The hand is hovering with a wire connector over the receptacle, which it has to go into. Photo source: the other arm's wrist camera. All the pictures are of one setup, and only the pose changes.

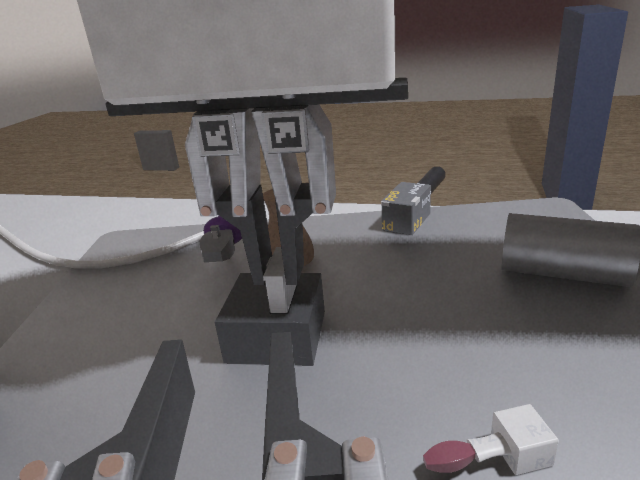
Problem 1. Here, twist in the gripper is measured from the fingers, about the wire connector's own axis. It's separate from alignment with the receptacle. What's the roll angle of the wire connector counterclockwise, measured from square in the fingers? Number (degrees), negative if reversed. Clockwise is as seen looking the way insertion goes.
0.0
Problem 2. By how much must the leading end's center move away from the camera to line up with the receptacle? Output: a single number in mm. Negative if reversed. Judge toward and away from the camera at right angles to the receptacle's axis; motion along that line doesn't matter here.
0
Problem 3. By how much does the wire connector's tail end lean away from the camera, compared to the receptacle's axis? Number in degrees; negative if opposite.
0.0
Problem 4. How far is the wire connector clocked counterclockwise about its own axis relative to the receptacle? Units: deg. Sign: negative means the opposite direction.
0.0
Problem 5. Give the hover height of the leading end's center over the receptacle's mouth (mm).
0

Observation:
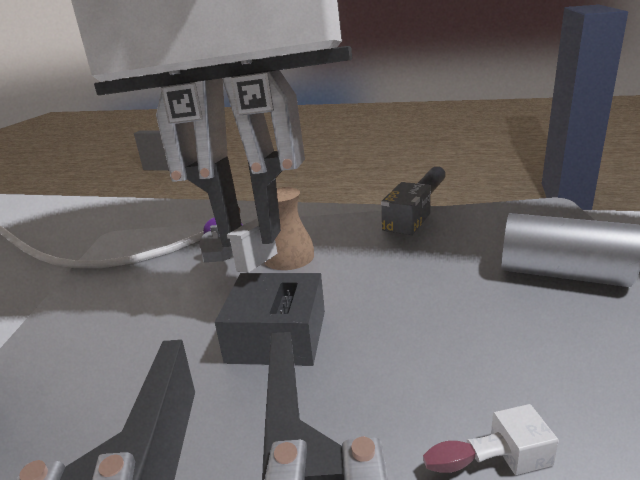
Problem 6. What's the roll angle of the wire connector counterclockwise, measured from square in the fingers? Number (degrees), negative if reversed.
-21.0
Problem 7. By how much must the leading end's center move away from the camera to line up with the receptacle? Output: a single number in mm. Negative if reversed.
-27
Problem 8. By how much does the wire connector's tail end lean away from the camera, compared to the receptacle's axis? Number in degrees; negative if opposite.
7.8
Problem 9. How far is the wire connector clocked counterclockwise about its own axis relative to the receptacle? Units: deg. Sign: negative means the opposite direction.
-21.0
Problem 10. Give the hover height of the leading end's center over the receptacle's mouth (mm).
7

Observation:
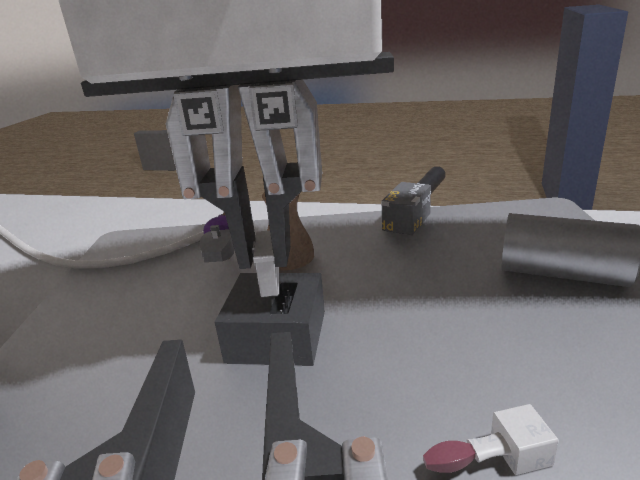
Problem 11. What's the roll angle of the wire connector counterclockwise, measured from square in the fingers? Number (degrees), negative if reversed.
6.7
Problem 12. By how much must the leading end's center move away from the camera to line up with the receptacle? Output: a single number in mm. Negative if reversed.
-2
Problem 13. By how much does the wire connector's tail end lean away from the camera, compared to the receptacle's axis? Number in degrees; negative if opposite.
0.3
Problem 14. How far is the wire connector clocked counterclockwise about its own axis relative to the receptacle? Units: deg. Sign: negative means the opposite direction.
11.8
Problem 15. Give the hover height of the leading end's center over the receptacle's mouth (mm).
10

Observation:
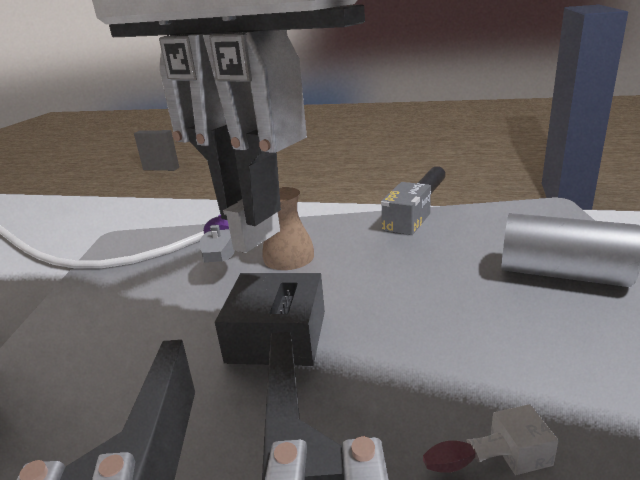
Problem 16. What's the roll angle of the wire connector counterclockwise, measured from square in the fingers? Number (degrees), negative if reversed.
0.0
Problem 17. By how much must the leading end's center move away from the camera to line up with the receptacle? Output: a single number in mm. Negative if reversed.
-11
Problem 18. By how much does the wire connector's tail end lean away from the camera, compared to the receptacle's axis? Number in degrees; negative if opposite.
1.8
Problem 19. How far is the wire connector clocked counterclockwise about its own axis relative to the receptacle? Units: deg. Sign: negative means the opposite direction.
-24.9
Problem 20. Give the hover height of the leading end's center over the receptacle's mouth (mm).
28

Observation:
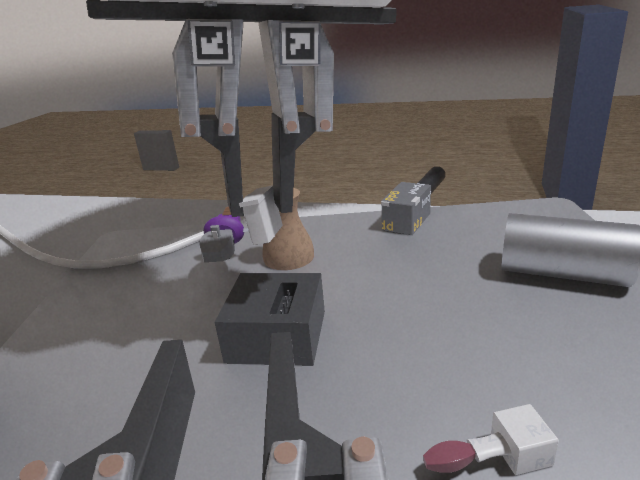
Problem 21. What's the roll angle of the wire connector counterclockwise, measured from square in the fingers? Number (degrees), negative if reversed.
-24.7
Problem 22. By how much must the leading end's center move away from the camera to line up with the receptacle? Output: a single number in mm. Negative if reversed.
-8
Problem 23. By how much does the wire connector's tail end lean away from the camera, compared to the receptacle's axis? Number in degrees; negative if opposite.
11.1
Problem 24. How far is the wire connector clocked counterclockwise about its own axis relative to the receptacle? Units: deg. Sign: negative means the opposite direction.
-0.1
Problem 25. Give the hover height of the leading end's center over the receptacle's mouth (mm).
31

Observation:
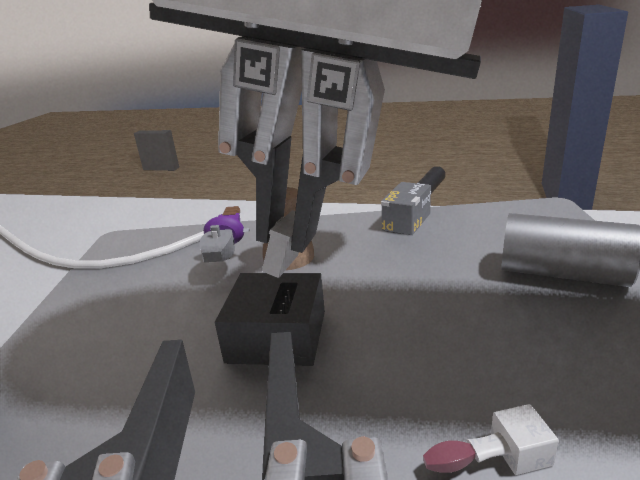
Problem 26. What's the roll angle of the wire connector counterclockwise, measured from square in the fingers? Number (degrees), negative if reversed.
-0.2
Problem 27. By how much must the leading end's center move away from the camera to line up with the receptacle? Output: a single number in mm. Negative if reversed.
9
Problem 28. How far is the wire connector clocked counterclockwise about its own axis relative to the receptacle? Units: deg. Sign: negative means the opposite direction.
-9.4
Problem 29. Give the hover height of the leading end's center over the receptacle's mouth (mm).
25

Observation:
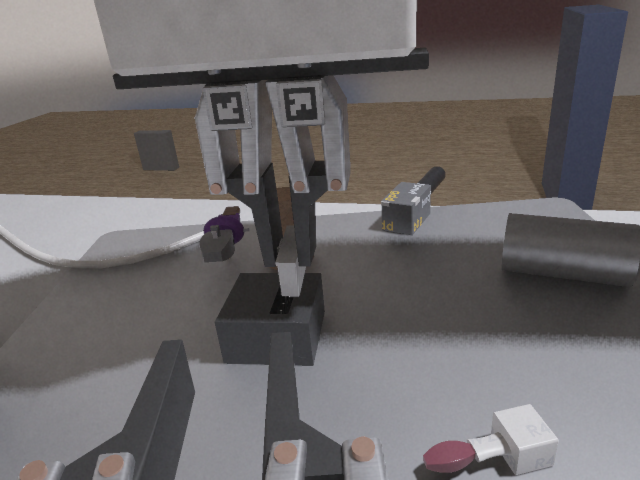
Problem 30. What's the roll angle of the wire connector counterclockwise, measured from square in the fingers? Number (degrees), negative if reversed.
-0.2
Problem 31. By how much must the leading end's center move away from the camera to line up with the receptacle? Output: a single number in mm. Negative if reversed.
1
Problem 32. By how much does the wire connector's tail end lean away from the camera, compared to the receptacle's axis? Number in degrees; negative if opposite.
-9.5
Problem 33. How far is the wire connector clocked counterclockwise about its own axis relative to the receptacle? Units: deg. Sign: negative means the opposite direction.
0.0
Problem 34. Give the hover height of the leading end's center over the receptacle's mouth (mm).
11

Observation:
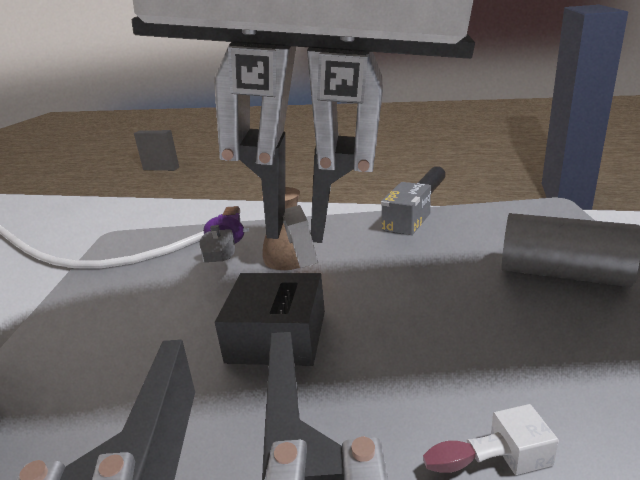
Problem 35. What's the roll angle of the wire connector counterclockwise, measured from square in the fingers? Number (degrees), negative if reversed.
13.8
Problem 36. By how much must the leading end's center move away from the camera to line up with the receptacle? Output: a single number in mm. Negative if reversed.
4
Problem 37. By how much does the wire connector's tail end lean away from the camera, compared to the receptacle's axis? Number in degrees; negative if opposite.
7.9
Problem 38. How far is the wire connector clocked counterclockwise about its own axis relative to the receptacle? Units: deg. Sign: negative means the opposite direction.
17.8
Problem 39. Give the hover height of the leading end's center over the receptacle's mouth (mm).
24
